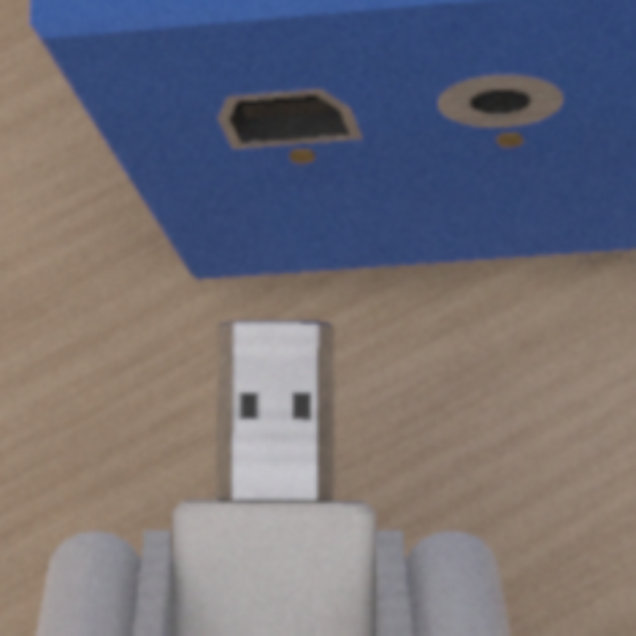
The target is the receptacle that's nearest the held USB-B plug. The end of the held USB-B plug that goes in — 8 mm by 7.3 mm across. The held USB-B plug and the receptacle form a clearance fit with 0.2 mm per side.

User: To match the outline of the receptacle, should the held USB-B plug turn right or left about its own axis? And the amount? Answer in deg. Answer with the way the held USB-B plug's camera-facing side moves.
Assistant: 11 degrees left
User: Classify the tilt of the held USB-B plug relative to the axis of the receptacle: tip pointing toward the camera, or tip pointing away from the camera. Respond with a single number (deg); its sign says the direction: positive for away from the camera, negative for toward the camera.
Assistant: -16
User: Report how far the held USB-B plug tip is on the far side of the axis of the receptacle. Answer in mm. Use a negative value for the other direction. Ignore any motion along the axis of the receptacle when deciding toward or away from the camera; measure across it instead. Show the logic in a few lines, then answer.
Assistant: Tip at [276, 322], receptacle at [286, 118]
Gap along the axis ≈ 17.5 mm
Pushed straight in, it lands at [276, 93]
Its miss has a component of 25.0 px toward the camera
Scale that way ≈ 5.65 px/mm
Offset = 25.0 / 5.65 = 4.4 mm
=> -4.4
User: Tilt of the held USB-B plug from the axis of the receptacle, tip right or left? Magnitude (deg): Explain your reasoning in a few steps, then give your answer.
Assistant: Tip at [276, 322]
20 mm back along its center line: [273, 624]
If it were straight, that would be at [276, 618]
The difference has a component of 2.7 px left
At about 15.11 px/mm, that's 2.7 / 15.11 = 0.2 mm
Its back end leans asin(0.2 / 20) = 1° that way, so its tip points right
=> 1 degree right
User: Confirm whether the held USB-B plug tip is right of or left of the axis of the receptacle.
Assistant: left
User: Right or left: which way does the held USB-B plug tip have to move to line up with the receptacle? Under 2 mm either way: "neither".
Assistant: neither
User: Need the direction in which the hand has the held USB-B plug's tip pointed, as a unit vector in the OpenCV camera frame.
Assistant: [0.01, -0.97, 0.23]
